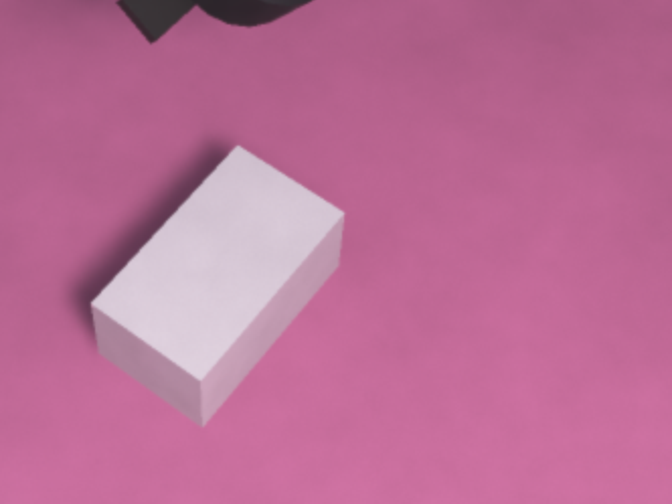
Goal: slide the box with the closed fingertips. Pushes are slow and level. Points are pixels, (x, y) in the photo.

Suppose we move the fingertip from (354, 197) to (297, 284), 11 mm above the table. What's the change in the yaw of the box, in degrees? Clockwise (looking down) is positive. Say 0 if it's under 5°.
24
